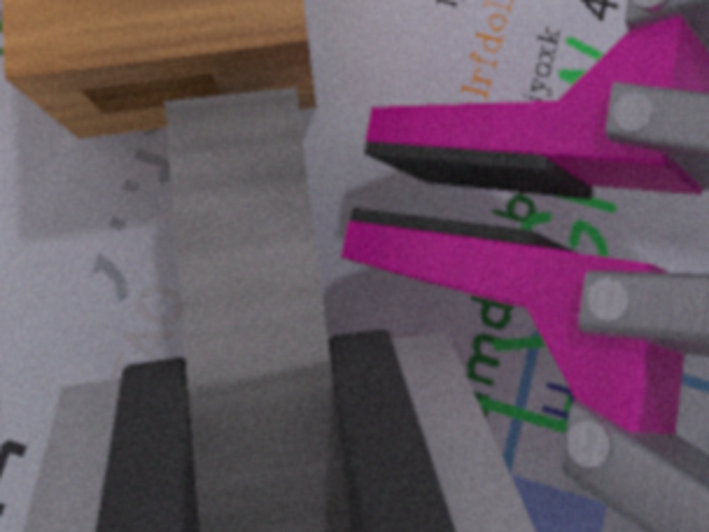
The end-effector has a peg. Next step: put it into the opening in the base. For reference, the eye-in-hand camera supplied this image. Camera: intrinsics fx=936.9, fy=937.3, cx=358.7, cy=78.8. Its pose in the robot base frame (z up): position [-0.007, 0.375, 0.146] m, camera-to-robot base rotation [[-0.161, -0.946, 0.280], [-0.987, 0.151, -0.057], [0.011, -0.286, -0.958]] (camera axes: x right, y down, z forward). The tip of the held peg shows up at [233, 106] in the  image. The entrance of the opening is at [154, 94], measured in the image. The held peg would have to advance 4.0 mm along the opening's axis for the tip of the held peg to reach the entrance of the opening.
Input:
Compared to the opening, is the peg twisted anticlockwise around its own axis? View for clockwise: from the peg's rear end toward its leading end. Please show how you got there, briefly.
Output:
Across its leading end, its midline runs from [169, 113] to [295, 100]
Matched to the opening, that would run from [170, 115] to [295, 98]
So it's rolled about 4° clockwise
So: No

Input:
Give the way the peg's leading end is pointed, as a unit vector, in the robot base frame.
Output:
[1.00, -0.02, 0.00]

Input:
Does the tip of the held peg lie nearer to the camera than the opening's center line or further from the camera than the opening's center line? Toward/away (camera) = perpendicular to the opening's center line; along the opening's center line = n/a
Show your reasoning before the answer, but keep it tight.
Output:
Leading end at [233, 106], opening at [154, 94]
Gap along the axis ≈ 4.0 mm
Pushed straight in, it lands at [230, 78]
Its miss has a component of 8.7 px nearer to the camera
Scale that way ≈ 2.13 px/mm
Offset = 8.7 / 2.13 = 4.1 mm
So: Nearer

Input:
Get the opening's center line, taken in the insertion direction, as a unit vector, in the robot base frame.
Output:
[1.00, -0.02, 0.00]

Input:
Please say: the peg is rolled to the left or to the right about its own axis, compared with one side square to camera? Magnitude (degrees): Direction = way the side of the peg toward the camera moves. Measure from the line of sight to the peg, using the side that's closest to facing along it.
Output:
1° left
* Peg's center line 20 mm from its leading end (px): [248, 254]
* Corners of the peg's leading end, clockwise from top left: [164, 101], [296, 87], [294, 111], [174, 124]
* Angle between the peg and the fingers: 57°
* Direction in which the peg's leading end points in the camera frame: [-0.14, -0.95, 0.28]
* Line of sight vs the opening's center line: 73°
